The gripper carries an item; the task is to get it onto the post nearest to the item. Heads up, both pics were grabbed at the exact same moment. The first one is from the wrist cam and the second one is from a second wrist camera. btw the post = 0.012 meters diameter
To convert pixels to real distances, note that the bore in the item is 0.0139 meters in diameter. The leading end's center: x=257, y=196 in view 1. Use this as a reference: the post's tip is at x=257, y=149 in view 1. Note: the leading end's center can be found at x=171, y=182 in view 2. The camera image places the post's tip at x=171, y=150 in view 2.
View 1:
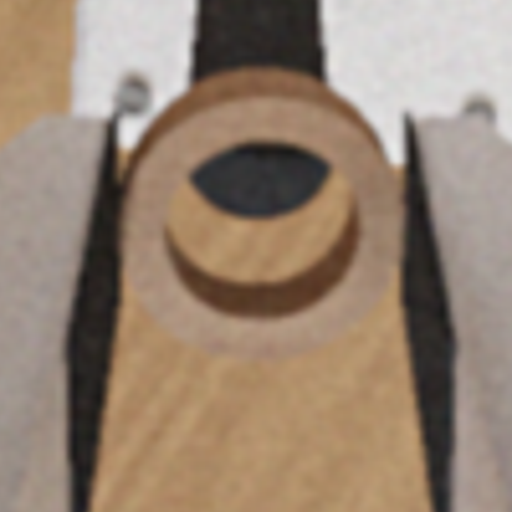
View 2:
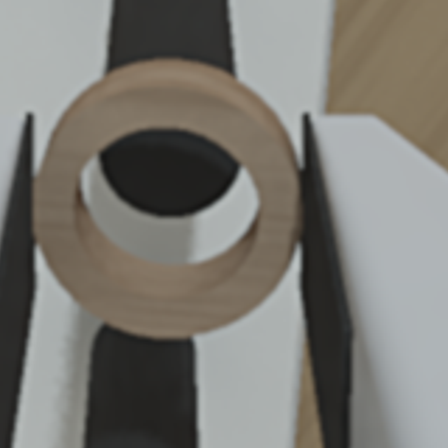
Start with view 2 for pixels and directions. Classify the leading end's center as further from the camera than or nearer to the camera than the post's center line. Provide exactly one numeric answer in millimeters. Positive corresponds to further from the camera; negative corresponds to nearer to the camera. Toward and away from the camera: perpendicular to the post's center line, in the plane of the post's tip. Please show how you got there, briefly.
View 2: leading end at x=171, y=182, post at x=171, y=150
View 1: leading end at x=257, y=196, post at x=257, y=149
Let g be the gap along the axis, d the offset away from view 2's camera, and s the offset to the right in view 2
s ≈ 0.0 mm
In view 2 it looks 2.4 mm out along the axis: 0.41 g + 0.91 d = 2.4
In view 1 it looks 3.4 mm out along the axis: 0.4 g - 0.91 d + 0.01 s = 3.4
Solving: g = 7.2 mm, d = -0.6 mm
Answer: -0.6
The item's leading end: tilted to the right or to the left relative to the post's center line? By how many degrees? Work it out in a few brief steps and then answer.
Leading end at x=171, y=182
10 mm back along its center line: x=161, y=241
If it were straight, that would be at x=171, y=242
The difference has a component of 10.0 px to the left
At about 13.95 px/mm, that's 10.0 / 13.95 = 0.7 mm
Its rear end leans asin(0.7 / 10) = 4° that way, so its leading end points to the right
Answer: Right, 4°
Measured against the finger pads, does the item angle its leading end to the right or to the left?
Right
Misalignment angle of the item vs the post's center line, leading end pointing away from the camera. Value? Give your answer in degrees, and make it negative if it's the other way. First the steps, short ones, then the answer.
If it were straight, the item would be seen about 25° from end-on
It's seen about 25° from end-on
Its rear end leans 25 - 25 = 0°
Answer: 0
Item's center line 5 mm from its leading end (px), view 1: x=262, y=227
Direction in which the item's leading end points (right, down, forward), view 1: [-0.07, -0.23, 0.97]
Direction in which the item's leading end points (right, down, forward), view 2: [0.07, -0.21, 0.97]
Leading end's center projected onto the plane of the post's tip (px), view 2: x=171, y=144
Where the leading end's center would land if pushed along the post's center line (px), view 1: x=257, y=156
